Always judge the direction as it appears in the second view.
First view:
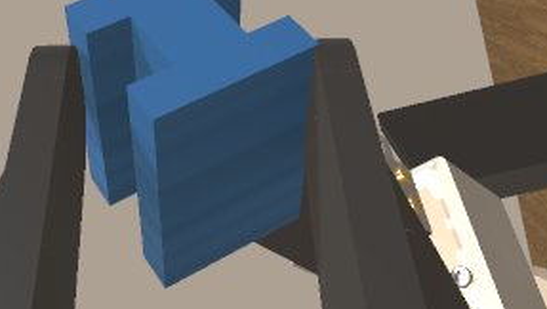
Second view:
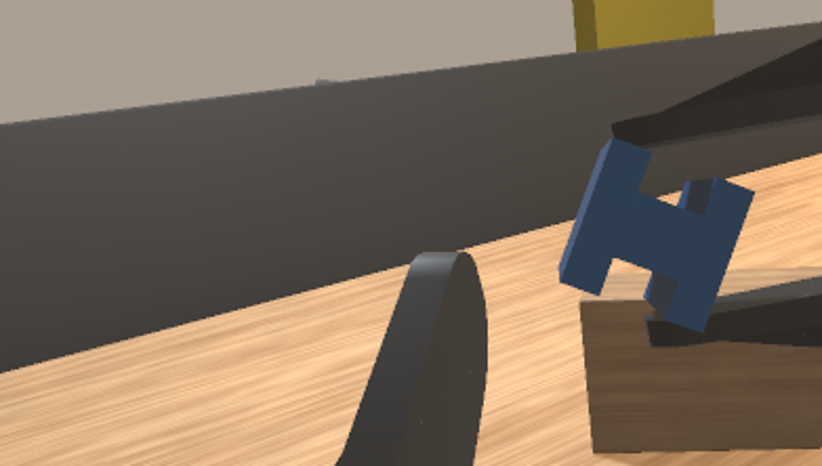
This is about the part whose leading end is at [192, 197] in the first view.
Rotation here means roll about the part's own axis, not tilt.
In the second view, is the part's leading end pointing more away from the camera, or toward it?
toward
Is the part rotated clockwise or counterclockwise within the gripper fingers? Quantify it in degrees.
30.5° clockwise
